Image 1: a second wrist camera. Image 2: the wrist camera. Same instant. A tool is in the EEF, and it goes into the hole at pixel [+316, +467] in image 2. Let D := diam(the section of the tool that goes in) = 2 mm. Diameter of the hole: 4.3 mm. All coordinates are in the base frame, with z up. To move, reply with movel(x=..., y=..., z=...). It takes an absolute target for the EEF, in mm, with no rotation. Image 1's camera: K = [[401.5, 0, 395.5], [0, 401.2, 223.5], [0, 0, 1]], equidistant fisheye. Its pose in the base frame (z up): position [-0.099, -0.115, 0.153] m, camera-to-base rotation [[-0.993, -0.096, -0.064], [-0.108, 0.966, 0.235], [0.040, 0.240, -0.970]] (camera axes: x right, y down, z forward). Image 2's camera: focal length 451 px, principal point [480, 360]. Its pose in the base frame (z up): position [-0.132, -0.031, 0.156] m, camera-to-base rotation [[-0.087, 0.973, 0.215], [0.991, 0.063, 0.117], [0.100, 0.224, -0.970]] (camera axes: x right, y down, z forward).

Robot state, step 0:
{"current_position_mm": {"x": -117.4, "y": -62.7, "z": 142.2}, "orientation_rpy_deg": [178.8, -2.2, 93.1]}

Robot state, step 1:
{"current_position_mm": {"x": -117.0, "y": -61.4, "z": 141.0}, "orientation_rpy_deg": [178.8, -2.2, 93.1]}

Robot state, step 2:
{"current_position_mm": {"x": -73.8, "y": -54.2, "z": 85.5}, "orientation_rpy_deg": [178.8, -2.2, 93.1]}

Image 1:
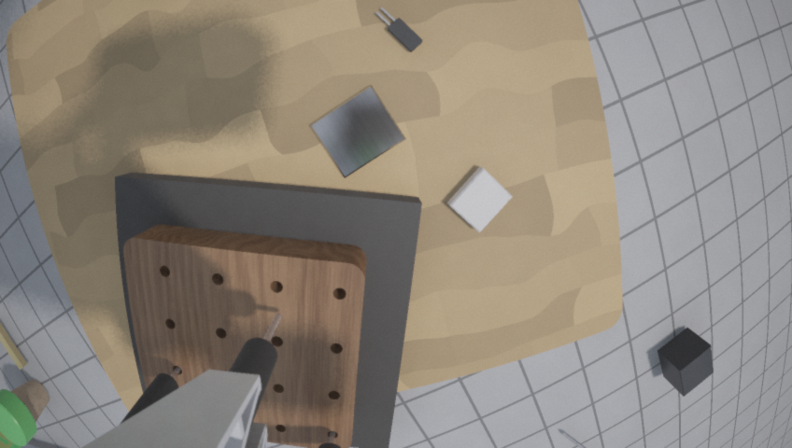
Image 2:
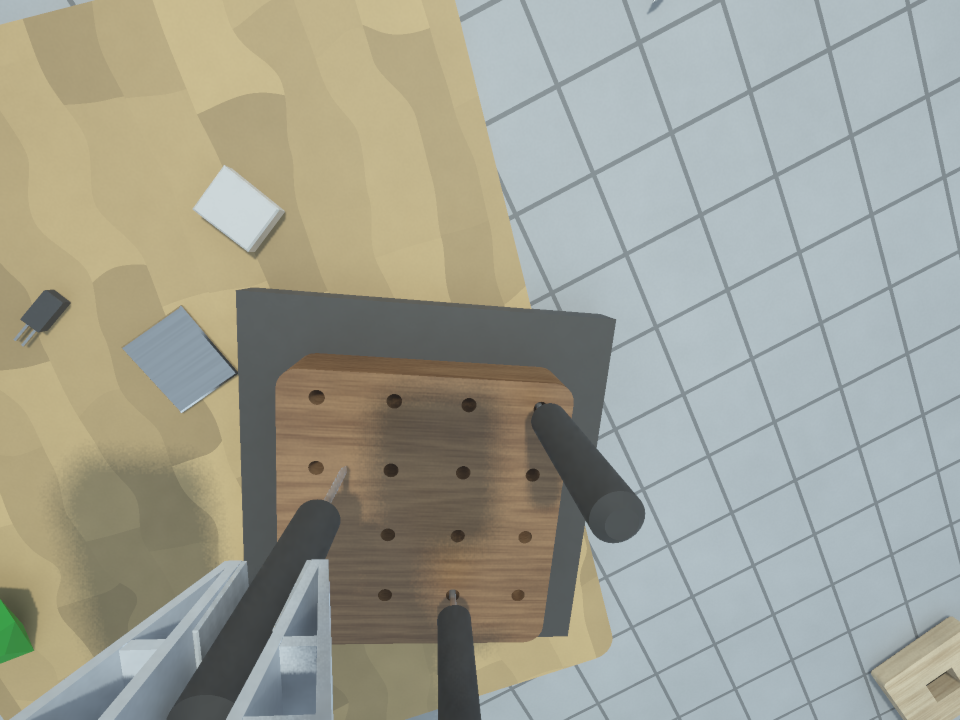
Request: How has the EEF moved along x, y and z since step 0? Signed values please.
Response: {"x": 43.6, "y": 8.5, "z": -56.7}
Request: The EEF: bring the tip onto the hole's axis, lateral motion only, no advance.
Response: movel(x=-72.2, y=-62.7, z=85.5)
